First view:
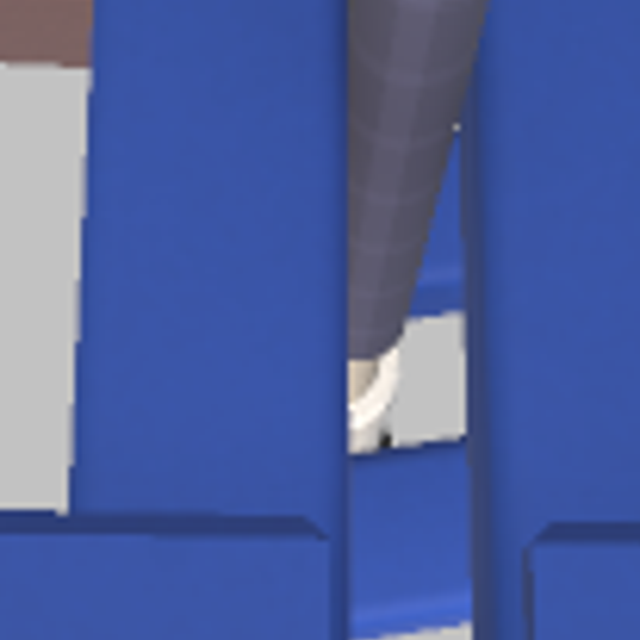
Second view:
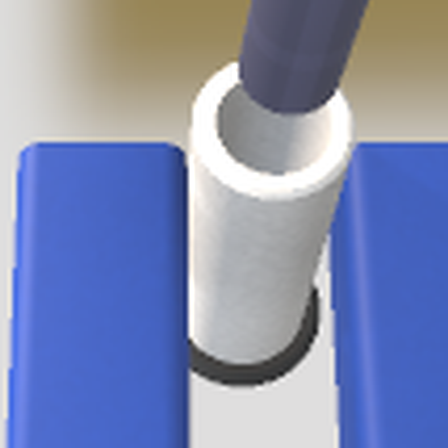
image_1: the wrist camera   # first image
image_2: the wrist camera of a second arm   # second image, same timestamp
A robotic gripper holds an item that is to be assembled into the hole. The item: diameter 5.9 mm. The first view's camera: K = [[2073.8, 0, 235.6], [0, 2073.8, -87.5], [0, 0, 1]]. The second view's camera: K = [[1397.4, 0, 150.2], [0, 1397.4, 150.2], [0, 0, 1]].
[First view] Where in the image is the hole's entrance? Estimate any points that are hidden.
(324, 354)

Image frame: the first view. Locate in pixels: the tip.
(359, 315)

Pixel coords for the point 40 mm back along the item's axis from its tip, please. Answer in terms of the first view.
(409, 48)

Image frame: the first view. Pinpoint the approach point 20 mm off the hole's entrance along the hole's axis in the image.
(339, 271)

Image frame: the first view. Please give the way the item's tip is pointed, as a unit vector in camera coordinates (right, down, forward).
[0.00, 0.47, 0.88]

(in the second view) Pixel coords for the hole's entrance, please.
(274, 122)

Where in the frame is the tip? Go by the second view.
(289, 70)

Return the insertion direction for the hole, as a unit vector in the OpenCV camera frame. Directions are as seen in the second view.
[-0.01, 0.47, 0.89]

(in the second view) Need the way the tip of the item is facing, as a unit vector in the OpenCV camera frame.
[-0.06, 0.46, 0.89]

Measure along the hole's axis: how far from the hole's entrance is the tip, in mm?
9.4 mm

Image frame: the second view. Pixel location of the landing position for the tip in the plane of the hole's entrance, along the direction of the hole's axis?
(274, 147)

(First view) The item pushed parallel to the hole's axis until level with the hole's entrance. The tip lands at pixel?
(351, 351)

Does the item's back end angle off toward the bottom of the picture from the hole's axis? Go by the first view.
no

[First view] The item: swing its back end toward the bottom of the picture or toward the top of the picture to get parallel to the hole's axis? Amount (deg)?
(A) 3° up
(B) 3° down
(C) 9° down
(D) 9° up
B

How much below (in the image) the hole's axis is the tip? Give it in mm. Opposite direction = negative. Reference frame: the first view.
-0.2

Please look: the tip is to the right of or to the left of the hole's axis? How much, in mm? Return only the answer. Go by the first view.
right, 1.8 mm

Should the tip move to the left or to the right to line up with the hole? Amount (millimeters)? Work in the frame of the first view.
left, 1.8 mm
